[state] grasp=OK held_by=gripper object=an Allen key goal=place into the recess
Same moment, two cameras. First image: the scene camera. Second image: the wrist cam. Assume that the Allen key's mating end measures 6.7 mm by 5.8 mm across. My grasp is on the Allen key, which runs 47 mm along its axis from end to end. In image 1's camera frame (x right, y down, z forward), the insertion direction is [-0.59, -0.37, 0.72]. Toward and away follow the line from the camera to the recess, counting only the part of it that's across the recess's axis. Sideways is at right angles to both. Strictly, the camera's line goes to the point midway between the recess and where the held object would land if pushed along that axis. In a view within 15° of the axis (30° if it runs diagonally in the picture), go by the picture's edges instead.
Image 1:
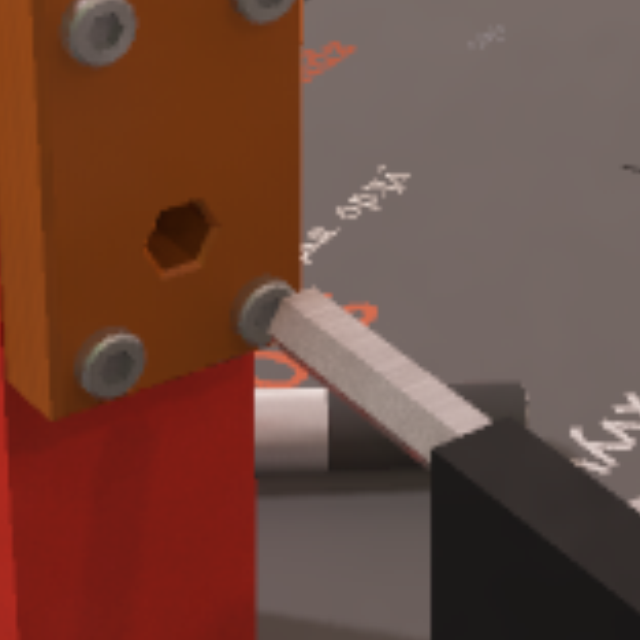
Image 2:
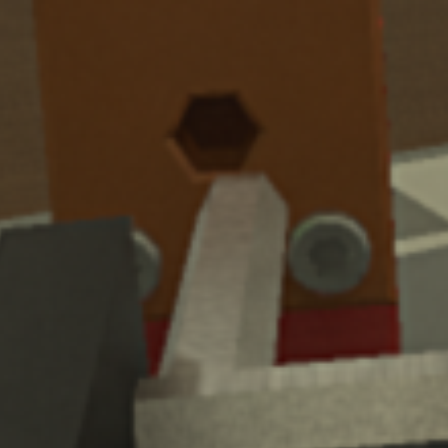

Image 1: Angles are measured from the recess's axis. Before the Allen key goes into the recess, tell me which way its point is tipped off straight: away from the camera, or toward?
Away
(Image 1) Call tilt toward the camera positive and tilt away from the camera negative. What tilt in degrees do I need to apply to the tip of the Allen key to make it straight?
+2°
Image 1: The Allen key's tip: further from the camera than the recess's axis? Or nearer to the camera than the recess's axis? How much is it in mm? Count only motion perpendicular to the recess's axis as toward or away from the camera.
2.8 mm further
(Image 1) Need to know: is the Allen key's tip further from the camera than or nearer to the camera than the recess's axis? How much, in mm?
2.8 mm further
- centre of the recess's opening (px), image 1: [182, 239]
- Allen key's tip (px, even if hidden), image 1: [297, 319]
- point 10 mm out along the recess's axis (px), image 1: [239, 283]
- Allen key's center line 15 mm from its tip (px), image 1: [391, 392]
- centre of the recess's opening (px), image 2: [215, 136]
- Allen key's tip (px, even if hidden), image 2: [243, 210]
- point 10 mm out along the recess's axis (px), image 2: [211, 170]
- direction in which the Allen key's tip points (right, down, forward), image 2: [0.01, -0.14, 0.99]
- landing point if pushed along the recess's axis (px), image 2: [246, 153]
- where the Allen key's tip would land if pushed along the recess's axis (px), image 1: [204, 247]
